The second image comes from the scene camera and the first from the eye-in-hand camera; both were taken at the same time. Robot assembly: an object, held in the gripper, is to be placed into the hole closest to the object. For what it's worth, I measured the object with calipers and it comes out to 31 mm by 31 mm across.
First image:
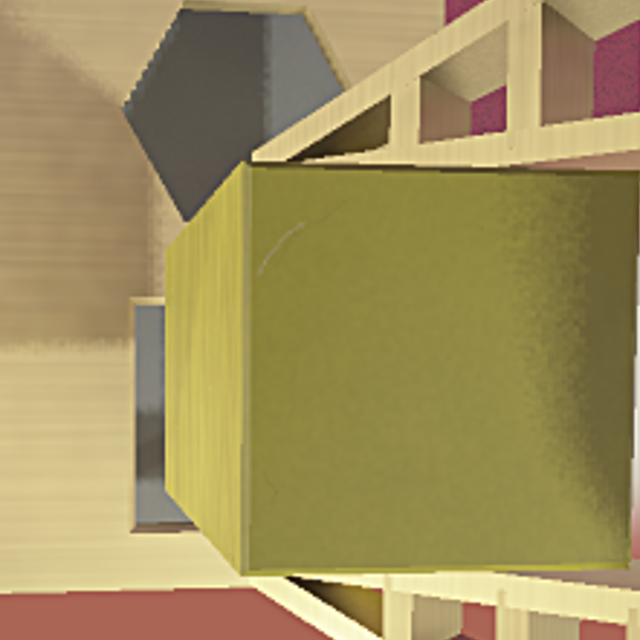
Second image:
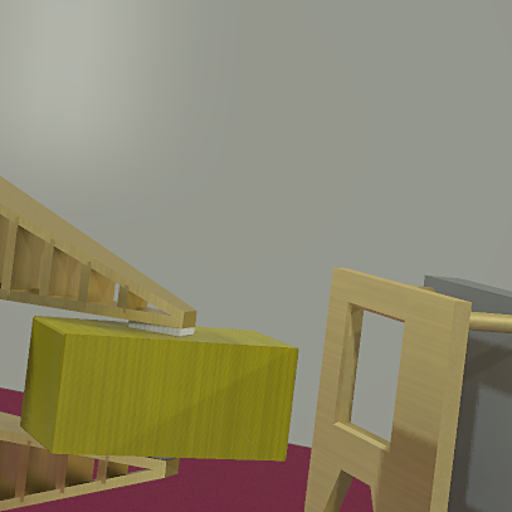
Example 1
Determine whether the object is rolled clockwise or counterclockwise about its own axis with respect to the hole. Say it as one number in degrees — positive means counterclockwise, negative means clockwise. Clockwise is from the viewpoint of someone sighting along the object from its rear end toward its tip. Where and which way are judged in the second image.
0
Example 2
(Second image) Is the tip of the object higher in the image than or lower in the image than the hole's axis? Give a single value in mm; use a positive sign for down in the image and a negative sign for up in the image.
7
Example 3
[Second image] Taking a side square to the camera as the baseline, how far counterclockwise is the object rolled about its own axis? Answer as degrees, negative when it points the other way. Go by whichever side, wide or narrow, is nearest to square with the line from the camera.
-10
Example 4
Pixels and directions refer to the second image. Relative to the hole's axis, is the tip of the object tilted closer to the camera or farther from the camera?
Farther
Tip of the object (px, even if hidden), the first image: [280, 371]
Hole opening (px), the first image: [245, 415]
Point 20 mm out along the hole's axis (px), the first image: [271, 421]
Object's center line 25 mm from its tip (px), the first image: [322, 371]
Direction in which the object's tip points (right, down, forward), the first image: [-0.13, -0.07, 0.99]
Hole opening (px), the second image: [367, 374]
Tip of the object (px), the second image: [270, 393]
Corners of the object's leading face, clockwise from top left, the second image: [255, 332], [298, 350], [286, 458], [243, 434]
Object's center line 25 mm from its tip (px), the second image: [188, 389]
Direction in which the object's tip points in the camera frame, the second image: [0.91, 0.11, 0.39]
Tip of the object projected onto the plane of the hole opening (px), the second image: [366, 399]
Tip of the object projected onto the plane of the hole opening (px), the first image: [239, 371]
